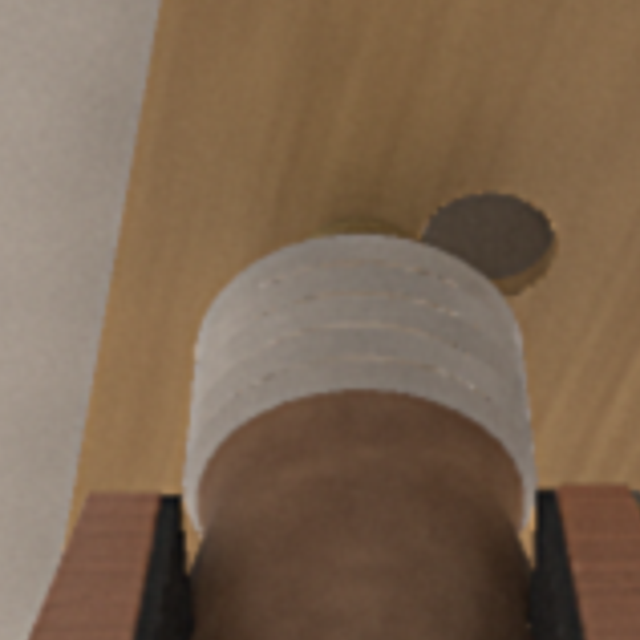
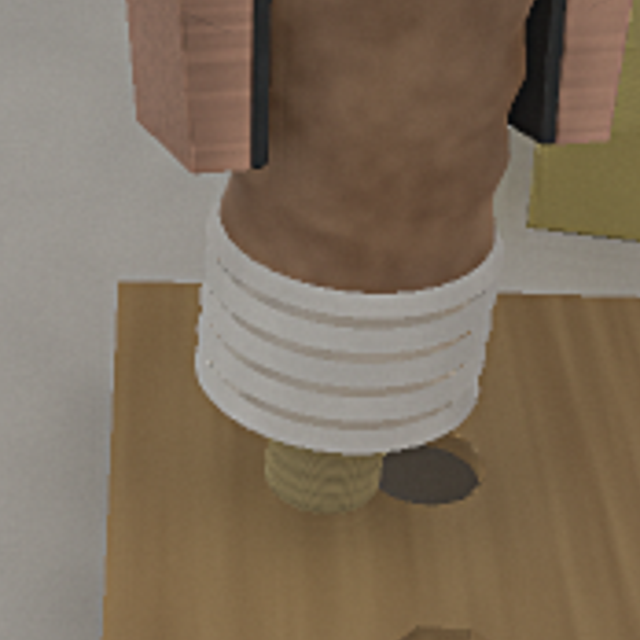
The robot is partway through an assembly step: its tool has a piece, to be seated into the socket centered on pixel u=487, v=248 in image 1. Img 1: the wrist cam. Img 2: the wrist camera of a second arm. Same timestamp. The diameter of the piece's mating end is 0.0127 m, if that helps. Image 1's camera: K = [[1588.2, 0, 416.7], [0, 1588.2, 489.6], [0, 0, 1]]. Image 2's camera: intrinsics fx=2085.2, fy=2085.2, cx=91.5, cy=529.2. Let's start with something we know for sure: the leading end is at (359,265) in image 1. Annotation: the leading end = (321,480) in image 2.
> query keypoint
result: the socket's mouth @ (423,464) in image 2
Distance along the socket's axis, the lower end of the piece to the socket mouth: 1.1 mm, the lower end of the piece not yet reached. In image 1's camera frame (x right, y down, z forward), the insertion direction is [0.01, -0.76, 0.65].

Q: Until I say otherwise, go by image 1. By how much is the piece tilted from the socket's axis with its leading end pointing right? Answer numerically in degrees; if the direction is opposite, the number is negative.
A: -2
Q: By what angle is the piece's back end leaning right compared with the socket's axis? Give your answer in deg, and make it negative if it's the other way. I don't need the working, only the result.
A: 2
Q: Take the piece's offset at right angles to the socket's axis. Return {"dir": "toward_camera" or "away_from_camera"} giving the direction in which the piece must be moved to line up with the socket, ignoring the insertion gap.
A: {"dir": "toward_camera"}
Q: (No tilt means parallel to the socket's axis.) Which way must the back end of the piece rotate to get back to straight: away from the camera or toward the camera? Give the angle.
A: Away from the camera, 3°
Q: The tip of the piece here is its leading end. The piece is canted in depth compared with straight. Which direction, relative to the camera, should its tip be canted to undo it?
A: Toward the camera
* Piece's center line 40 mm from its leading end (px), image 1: (361,570)
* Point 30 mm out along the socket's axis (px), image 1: (493,477)
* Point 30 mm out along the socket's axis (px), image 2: (458,243)
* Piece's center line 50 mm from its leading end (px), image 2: (377,67)
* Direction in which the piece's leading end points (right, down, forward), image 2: [-0.04, 0.78, 0.62]
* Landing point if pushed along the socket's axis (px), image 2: (320,487)
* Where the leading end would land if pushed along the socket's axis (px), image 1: (360,257)
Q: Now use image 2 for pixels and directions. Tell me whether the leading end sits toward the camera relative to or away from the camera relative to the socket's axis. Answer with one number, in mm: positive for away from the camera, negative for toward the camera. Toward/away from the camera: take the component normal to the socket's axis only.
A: -6.4
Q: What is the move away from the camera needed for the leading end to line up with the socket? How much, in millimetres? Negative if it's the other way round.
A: 6.4
